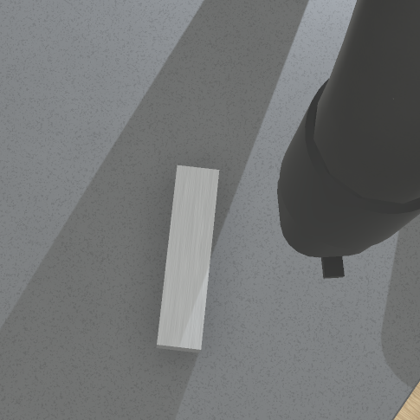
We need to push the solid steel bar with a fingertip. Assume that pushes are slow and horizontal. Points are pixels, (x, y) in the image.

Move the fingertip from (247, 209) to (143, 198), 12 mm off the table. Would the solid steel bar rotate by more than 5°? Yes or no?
Yes

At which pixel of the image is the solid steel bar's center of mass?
(187, 258)
